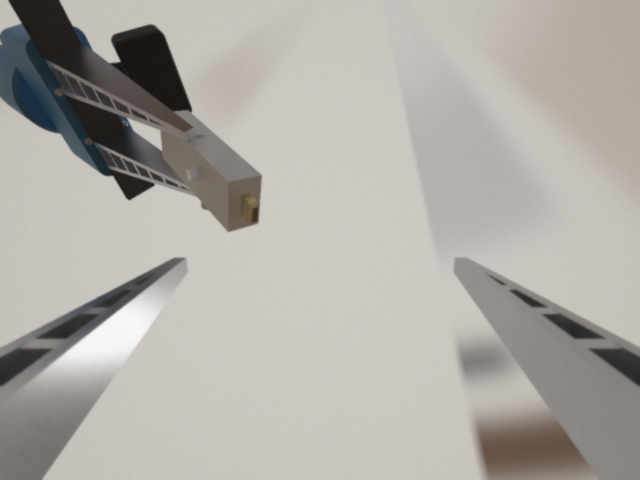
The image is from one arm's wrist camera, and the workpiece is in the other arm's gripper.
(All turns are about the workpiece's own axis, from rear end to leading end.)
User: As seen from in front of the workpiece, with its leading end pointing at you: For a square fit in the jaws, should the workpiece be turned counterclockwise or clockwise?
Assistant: counterclockwise
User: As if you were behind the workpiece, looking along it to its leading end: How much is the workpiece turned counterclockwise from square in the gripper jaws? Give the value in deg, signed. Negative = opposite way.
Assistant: 17
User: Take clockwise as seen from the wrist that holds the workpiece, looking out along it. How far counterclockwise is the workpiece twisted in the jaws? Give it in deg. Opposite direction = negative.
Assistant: 17
